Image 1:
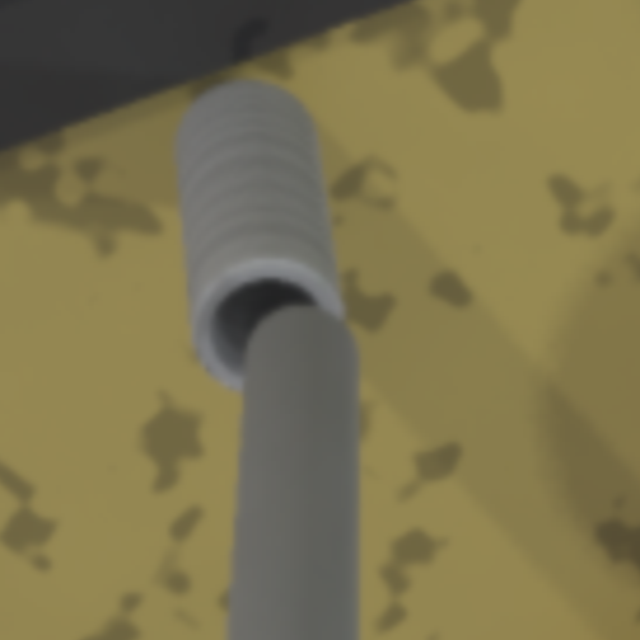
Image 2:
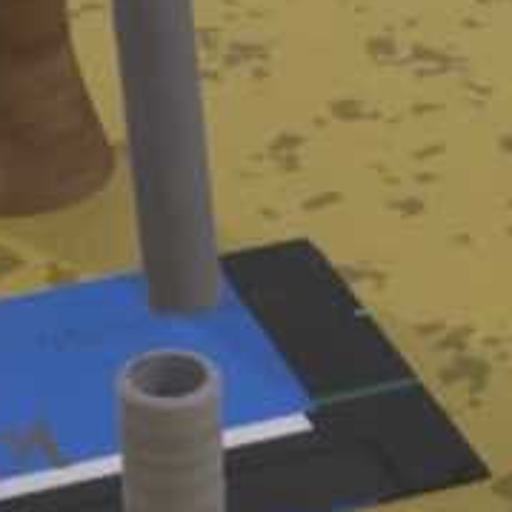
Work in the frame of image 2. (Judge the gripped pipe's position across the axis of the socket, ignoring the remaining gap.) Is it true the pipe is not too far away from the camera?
No
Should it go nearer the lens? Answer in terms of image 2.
Yes
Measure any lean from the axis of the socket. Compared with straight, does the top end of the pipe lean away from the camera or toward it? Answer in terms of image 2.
away
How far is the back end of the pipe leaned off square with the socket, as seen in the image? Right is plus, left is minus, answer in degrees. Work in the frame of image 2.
-4°
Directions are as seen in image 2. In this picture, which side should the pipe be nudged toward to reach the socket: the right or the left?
It should be nudged toward the left.
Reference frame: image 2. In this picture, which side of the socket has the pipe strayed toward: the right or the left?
It has strayed toward the right.
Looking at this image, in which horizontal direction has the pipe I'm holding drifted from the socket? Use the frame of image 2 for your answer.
To the right.
